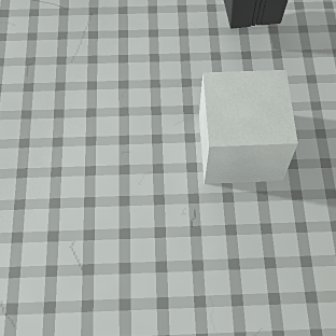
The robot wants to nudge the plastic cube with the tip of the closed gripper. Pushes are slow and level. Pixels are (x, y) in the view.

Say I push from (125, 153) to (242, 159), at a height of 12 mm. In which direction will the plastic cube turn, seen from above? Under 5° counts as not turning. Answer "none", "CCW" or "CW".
CCW
